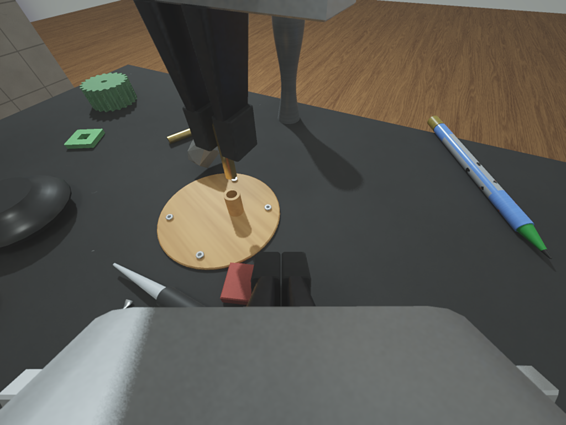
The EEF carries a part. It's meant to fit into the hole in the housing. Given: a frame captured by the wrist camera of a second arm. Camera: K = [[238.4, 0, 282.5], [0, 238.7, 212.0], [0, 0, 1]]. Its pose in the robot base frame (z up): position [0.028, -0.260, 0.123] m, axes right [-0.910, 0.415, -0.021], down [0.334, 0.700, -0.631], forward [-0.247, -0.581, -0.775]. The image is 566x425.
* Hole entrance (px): [231, 194]
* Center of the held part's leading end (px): [231, 175]
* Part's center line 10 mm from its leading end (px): [228, 161]
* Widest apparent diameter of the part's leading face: 11 px
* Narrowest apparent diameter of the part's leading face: 8 px
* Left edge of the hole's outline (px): [226, 195]
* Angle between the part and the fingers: 1°
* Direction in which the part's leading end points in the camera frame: [0.01, 0.63, 0.78]
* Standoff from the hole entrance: 14 mm
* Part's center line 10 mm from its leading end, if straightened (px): [227, 161]
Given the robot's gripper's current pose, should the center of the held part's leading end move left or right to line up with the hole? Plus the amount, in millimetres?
2 mm left
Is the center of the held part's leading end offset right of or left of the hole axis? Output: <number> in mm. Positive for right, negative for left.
+2
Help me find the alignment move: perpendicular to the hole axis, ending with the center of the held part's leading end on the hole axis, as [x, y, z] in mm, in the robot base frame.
[2.5, 0.3, 0.0]
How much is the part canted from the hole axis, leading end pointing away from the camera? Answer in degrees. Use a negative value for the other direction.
0
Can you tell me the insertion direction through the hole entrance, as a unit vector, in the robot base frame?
[0.00, 0.00, -1.00]
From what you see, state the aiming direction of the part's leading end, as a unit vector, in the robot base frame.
[0.01, -0.01, -1.00]
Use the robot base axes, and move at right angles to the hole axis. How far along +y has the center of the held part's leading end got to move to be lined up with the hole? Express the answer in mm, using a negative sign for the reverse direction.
0
